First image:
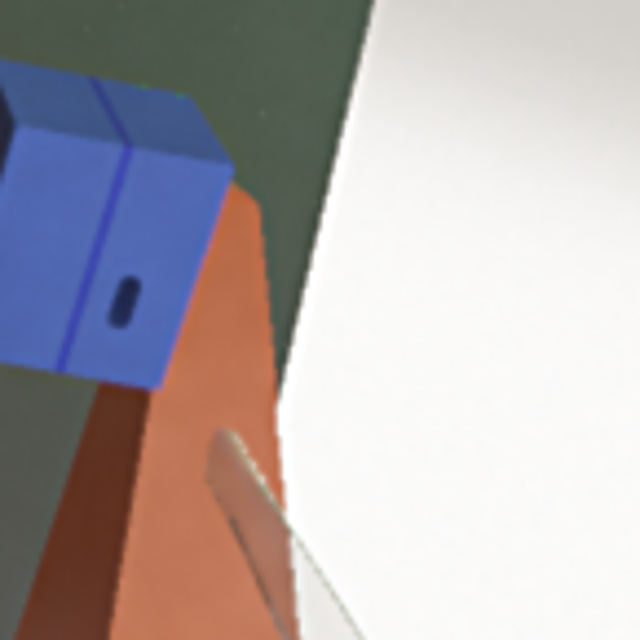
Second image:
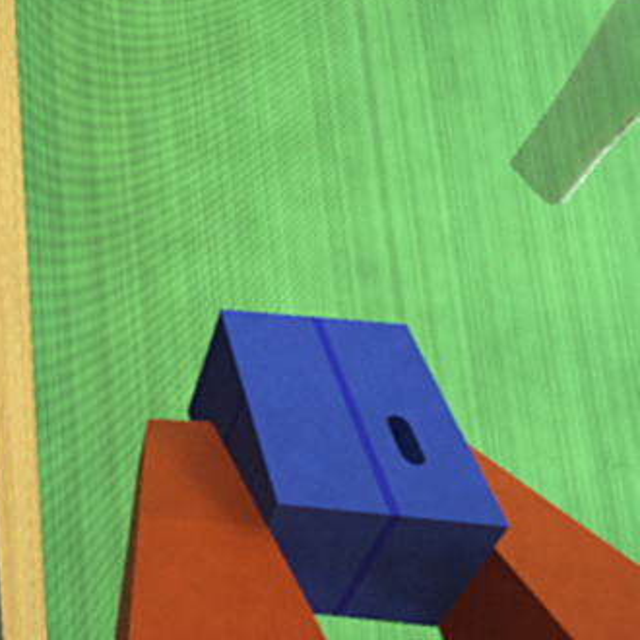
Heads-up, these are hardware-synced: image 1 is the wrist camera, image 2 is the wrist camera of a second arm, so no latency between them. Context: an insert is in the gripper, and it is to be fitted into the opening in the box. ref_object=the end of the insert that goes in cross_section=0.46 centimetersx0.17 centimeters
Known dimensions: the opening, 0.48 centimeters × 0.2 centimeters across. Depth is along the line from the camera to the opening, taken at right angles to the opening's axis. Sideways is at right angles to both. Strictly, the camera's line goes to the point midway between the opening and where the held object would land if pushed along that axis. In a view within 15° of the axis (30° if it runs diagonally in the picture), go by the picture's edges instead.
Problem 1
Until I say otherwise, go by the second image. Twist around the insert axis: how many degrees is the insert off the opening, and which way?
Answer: 9.2°, counterclockwise
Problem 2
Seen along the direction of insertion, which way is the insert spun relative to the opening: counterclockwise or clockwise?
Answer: It's spun counterclockwise.
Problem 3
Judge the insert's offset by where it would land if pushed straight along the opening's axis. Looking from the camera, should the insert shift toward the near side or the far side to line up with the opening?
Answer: Near side
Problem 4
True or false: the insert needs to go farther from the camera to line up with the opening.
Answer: False
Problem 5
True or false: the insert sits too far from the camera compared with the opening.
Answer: True
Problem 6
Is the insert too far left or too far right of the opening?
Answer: left
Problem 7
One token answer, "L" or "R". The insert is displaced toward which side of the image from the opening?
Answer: L
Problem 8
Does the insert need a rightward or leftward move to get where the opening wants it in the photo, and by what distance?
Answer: Rightward, 0.6 mm
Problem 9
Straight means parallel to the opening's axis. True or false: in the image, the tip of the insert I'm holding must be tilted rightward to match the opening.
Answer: True
